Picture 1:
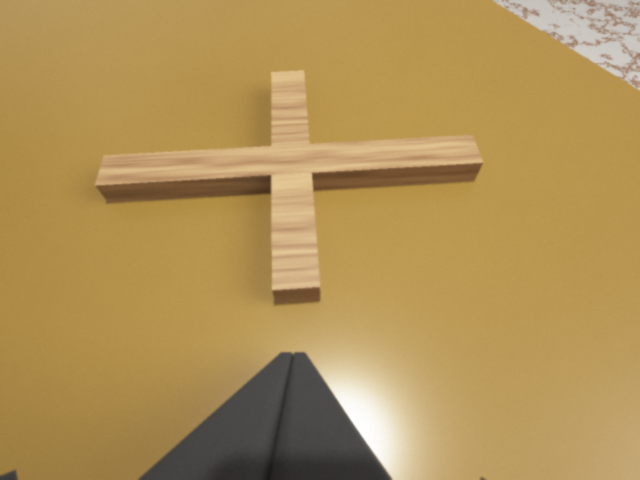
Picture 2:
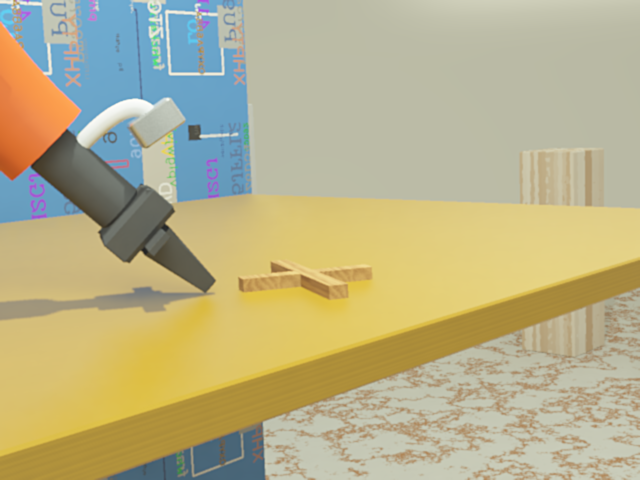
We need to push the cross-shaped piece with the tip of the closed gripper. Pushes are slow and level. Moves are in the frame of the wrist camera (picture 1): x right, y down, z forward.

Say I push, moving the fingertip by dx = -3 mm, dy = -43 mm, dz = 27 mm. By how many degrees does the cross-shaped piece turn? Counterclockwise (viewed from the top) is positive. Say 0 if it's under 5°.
0

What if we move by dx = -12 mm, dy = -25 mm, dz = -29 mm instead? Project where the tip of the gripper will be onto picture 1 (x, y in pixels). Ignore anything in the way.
(235, 304)
